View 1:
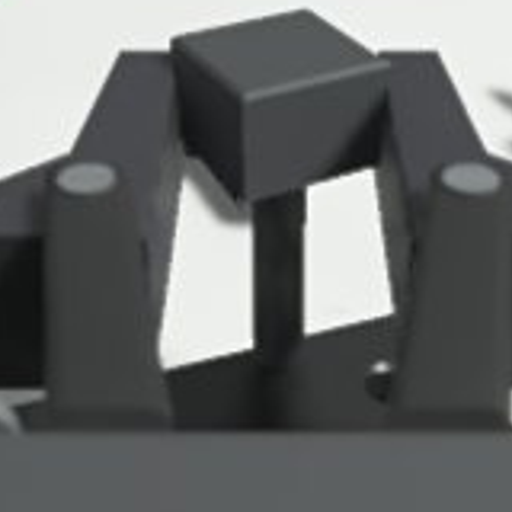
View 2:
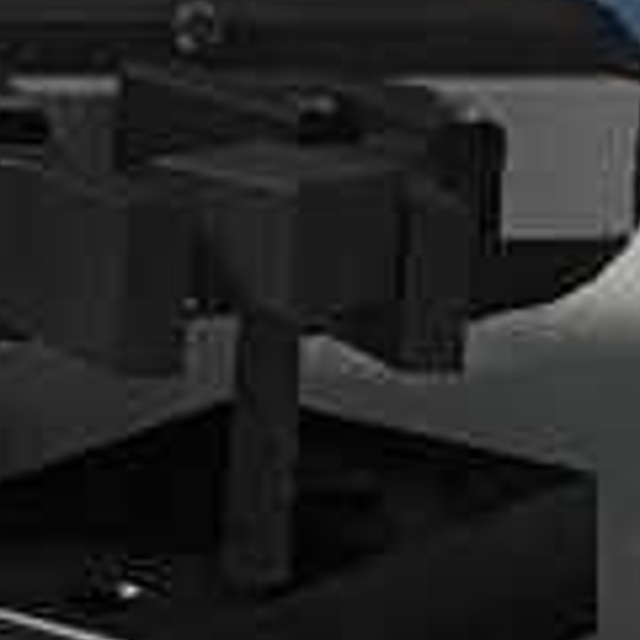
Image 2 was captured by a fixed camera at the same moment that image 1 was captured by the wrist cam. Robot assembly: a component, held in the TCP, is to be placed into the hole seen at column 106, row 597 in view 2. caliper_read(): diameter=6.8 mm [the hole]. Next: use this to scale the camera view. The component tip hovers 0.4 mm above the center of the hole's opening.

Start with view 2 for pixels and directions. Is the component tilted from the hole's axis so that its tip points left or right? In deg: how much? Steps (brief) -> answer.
Tip at (253, 585)
30 mm back along its center line: (274, 258)
If it were straight, that would be at (251, 264)
The difference has a component of 23.0 px right
At about 11.25 px/mm, that's 23.0 / 11.25 = 2.0 mm
Its top leans asin(2.0 / 30) = 4° that way, so its tip points left
=> 4 degrees left
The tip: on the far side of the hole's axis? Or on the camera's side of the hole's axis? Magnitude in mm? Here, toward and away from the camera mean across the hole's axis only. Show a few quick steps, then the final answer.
View 2: tip at (253, 585), hole at (106, 597)
View 1: tip at (278, 358), hole at (394, 384)
Let g be the gap along the axis, d the offset away from view 2's camera, and s the offset to the right in view 2
s ≈ 13.2 mm
In view 2 it looks 1.0 mm out along the axis: 0.95 g + 0.32 d = 1.0
In view 1 it looks 0.5 mm out along the axis: 0.81 g - 0.57 d + 0.12 s = 0.5
Solving: g = 0.3 mm, d = 2.3 mm
=> 2.3 mm to the far side
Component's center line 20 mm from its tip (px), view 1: (278, 207)
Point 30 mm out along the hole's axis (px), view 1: (432, 144)
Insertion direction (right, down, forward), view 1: [-0.09, 0.91, 0.40]
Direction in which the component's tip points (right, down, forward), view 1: [0.00, 0.90, 0.44]
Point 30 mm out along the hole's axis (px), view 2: (103, 275)
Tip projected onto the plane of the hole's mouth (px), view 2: (253, 589)
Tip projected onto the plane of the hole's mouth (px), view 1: (278, 361)
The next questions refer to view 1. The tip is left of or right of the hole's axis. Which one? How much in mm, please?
13.4 mm left
